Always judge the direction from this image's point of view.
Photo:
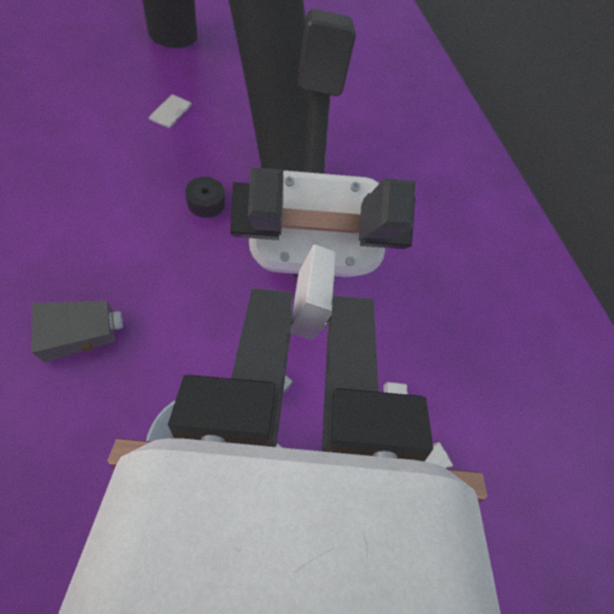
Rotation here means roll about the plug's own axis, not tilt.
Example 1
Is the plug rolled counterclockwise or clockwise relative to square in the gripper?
Clockwise

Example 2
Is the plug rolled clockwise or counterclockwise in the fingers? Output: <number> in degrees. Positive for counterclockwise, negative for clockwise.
-18
